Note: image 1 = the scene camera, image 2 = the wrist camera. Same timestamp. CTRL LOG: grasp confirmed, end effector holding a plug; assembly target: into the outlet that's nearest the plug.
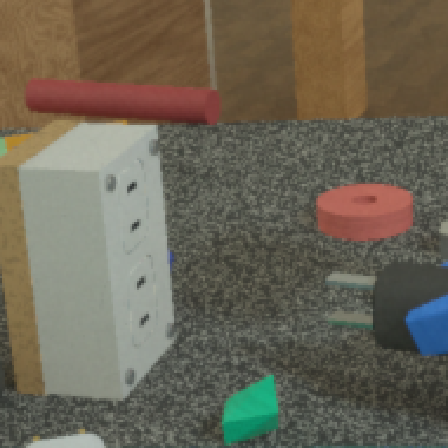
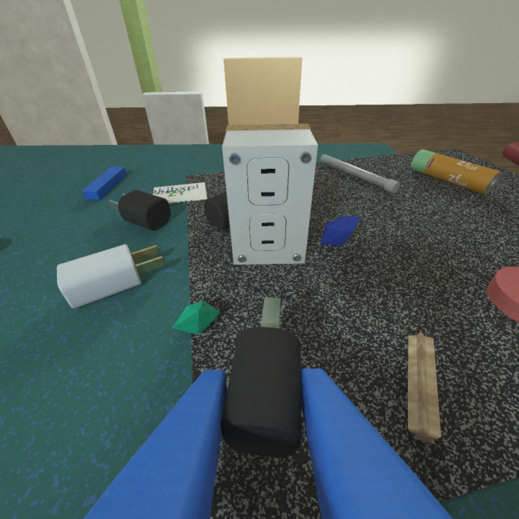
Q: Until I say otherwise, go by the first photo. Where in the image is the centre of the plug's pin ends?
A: [329, 297]
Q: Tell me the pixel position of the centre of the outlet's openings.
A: [142, 301]
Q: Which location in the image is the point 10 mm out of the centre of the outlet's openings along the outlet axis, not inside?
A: [172, 303]
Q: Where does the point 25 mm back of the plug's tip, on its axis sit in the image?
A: [408, 306]
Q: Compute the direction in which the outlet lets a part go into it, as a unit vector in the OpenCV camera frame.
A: [-0.95, -0.04, 0.31]
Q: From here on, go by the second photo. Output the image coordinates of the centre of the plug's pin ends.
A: [272, 308]
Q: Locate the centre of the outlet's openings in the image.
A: [267, 233]
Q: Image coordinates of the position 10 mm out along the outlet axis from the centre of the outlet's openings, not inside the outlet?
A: [268, 243]
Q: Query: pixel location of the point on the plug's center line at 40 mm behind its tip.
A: [262, 414]
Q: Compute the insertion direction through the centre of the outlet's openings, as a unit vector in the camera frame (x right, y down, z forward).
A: [-0.01, -0.63, 0.78]
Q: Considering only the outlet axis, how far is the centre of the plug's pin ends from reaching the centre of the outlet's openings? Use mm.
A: 61.4 mm
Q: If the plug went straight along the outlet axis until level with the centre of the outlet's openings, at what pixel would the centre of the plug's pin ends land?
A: [267, 225]
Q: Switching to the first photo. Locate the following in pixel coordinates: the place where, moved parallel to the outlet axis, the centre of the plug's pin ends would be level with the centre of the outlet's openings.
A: [141, 284]
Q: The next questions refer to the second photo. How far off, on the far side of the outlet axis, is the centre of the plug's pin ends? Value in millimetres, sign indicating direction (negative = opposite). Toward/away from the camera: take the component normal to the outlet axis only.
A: -5.6
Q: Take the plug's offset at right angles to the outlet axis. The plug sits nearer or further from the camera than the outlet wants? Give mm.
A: Nearer, 5.6 mm.
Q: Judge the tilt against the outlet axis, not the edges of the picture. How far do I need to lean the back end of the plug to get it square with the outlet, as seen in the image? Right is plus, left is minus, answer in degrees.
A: 7°
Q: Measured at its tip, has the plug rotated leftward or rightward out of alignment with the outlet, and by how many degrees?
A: Rightward, 7°
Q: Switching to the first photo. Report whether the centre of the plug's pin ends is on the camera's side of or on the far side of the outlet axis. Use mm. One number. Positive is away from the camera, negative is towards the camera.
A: -2.4
